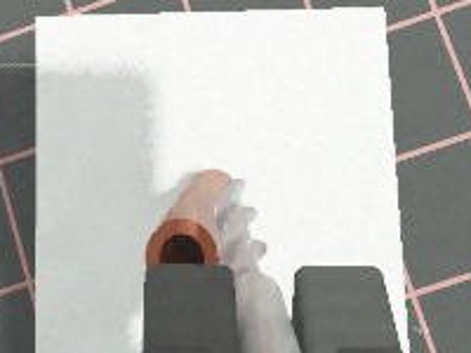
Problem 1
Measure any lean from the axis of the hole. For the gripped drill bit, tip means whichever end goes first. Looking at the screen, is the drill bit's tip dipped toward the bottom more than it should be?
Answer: No
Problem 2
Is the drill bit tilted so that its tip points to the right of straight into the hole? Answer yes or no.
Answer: no
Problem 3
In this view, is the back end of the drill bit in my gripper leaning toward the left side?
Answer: No
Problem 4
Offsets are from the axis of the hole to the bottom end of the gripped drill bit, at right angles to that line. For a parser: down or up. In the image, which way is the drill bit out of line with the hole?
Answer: up
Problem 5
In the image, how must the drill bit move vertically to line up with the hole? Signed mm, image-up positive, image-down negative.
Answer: -8.6 mm
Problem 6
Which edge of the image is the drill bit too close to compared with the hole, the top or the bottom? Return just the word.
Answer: top
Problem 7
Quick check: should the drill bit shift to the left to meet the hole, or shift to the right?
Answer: It should shift to the left.
